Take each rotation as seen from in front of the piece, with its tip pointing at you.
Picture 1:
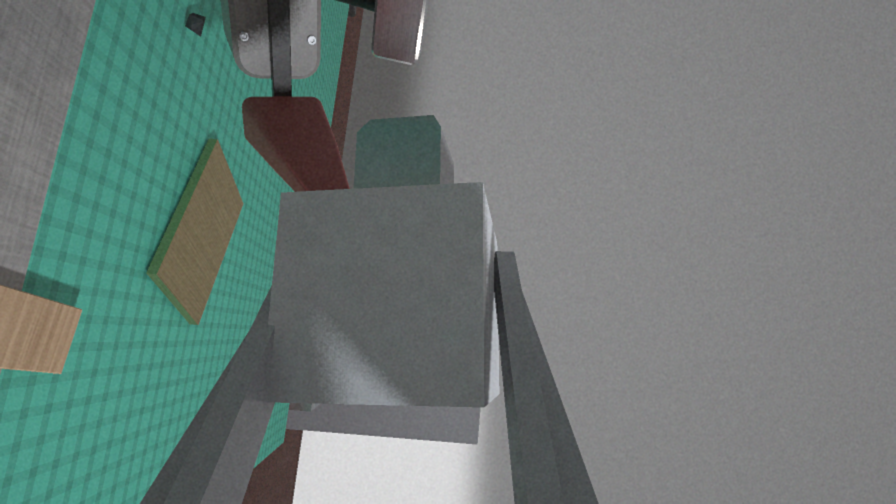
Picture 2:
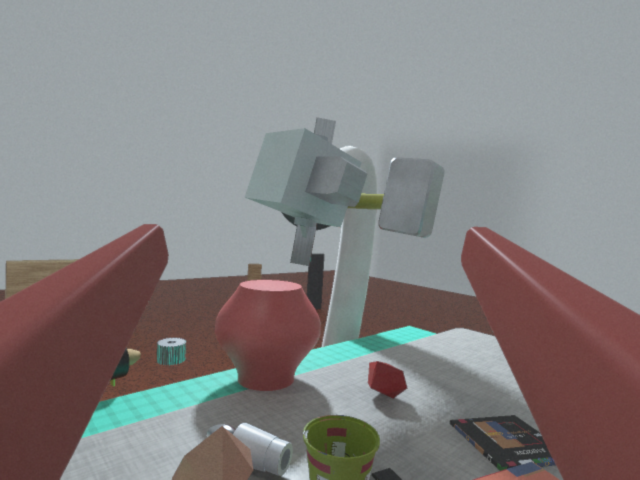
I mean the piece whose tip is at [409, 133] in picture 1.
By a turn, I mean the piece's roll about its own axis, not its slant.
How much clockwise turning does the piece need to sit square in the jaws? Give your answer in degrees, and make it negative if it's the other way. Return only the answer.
-9.3
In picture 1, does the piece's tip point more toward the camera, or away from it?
away
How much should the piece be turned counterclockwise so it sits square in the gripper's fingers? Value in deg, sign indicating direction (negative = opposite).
9.3
